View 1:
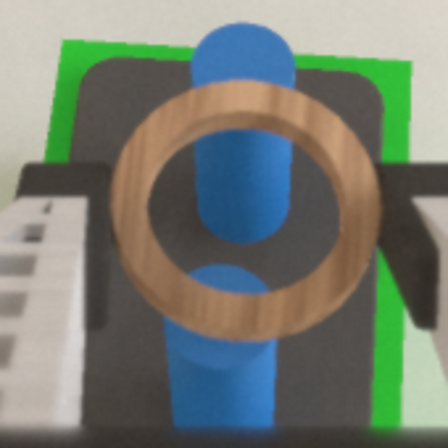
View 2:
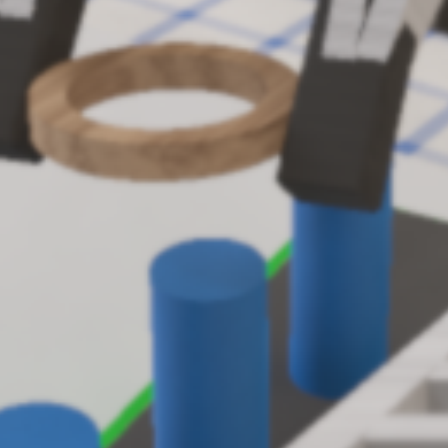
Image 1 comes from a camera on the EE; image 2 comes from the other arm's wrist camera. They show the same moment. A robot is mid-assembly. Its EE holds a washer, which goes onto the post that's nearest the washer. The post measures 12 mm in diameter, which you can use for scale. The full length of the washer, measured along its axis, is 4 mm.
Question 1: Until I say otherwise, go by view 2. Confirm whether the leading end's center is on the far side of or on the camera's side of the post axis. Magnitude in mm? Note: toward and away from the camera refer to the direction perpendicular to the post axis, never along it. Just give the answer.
camera's side, 1.5 mm
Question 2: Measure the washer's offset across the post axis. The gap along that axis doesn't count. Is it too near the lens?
Yes
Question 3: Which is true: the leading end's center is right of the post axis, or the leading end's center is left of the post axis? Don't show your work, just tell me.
left
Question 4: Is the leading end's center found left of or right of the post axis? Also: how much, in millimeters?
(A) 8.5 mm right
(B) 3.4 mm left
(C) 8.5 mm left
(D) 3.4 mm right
B
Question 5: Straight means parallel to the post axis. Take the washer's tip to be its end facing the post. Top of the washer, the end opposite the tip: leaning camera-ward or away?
Away
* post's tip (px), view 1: (220, 315)
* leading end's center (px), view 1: (243, 216)
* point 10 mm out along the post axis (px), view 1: (219, 275)
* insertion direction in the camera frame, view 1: [0.05, 0.53, 0.85]
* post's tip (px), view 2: (208, 268)
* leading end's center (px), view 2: (170, 127)
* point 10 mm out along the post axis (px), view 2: (207, 184)
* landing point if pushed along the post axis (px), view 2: (174, 277)
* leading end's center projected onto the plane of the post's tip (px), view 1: (243, 291)
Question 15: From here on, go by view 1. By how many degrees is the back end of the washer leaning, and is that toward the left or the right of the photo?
3°, toward the right.
